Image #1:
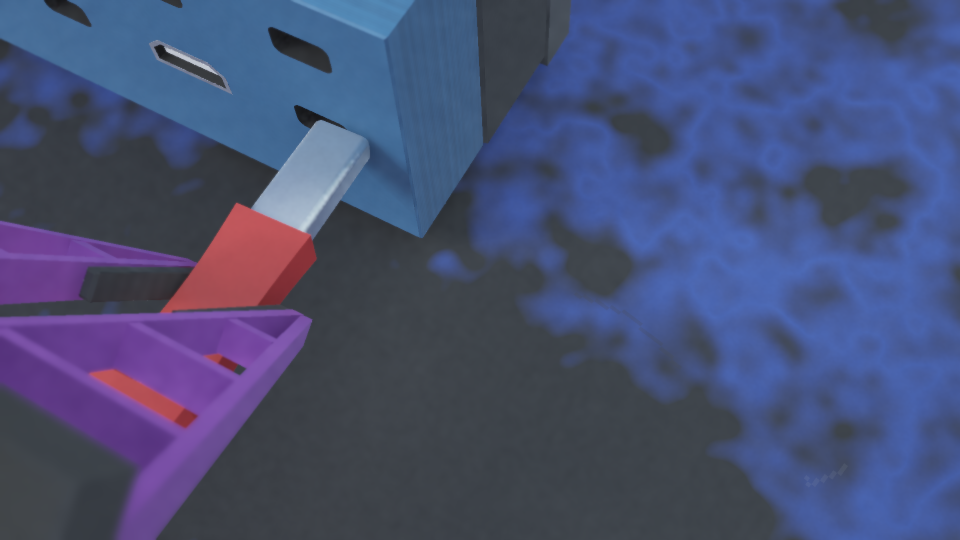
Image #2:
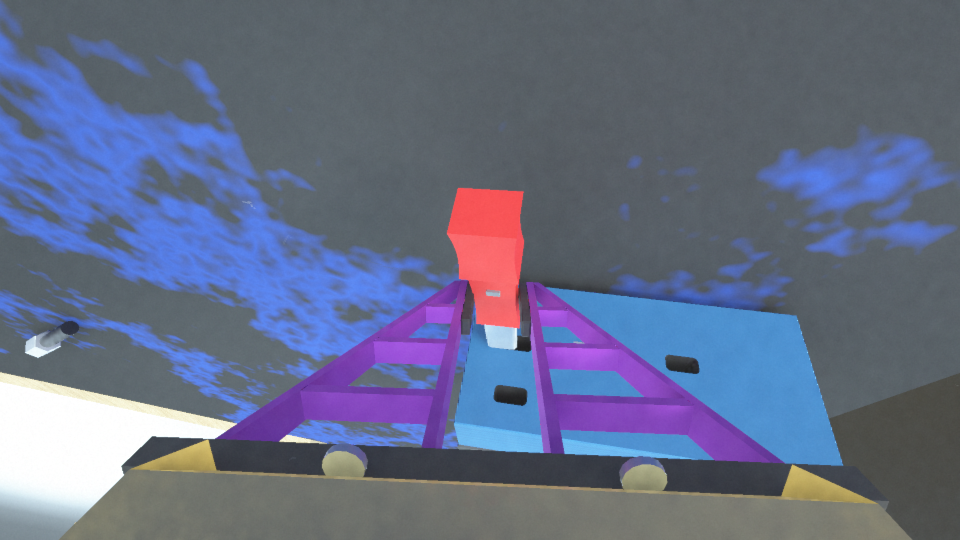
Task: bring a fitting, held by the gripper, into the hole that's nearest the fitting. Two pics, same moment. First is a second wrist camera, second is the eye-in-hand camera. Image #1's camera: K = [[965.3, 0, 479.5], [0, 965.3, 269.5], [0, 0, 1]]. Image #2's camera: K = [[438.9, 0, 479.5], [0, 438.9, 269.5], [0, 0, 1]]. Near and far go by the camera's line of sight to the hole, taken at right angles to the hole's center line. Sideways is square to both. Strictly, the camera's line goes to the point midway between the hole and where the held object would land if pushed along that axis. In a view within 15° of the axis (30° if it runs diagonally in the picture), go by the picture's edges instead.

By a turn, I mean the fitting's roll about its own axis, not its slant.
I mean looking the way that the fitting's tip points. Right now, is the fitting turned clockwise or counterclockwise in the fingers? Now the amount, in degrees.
clockwise, 7 degrees
